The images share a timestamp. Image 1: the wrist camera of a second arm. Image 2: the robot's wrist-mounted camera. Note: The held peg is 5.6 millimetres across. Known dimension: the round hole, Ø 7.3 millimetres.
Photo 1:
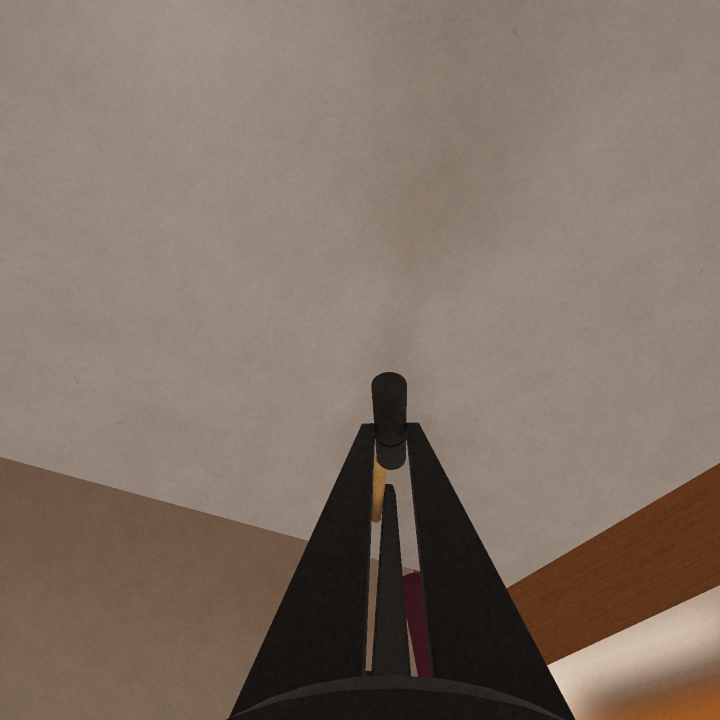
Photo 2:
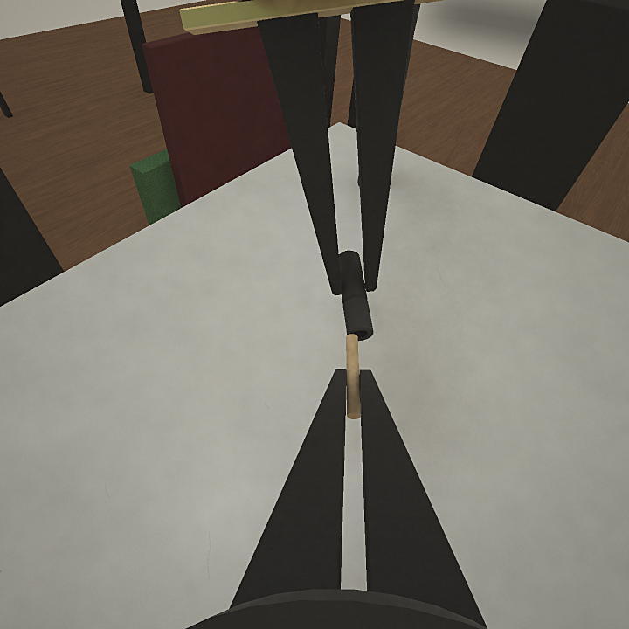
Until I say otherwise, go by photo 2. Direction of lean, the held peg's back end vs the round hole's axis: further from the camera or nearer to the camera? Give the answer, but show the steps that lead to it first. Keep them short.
If it were straight, the held peg would be seen about 62° from end-on
It's seen about 50° from end-on
Its back end leans 62 - 50 = 12° nearer to the camera, so its tip points further from the camera
Answer: nearer
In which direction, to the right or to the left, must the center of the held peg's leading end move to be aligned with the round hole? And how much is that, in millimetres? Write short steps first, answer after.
Tip at x=351, y=337, round hole at x=360, y=335
Gap along the axis ≈ 1.0 mm
Pushed straight in, it lands at x=351, y=335
Its miss has a component of 8.9 px to the left
Scale that way ≈ 2.1 px/mm
Offset = 8.9 / 2.1 = 4.2 mm
Answer: 4.2 mm right
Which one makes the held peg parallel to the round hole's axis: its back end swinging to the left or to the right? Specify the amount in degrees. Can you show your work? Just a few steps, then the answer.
Tip at x=351, y=337
30 mm back along its center line: x=353, y=392
If it were straight, that would be at x=360, y=398
The difference has a component of 6.3 px to the left
At about 2.34 px/mm, that's 6.3 / 2.34 = 2.7 mm
Its back end leans asin(2.7 / 30) = 5° that way, so its tip points to the right
Answer: 5° right
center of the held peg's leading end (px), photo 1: x=381, y=459
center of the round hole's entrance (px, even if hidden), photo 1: x=391, y=457
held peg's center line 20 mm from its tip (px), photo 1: x=378, y=489
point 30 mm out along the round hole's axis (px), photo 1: x=392, y=490
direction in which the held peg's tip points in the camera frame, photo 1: [0.04, -0.83, -0.56]
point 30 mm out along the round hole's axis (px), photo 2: x=370, y=395
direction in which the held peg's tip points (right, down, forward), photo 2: [0.05, -0.73, 0.68]
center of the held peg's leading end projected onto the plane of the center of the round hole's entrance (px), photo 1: x=381, y=457
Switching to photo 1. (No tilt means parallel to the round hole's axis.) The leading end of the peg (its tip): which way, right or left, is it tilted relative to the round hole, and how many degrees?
Right, 6°
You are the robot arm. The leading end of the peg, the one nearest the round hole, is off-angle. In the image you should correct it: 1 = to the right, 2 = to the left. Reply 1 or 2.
2
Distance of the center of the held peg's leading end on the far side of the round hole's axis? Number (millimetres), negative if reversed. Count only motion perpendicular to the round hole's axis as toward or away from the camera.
0.0
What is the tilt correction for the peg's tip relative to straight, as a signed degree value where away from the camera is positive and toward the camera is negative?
-11°
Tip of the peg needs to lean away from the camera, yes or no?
No
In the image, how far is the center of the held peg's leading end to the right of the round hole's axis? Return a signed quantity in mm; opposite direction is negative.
-4.2
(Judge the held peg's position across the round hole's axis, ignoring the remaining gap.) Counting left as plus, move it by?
-4.2 mm
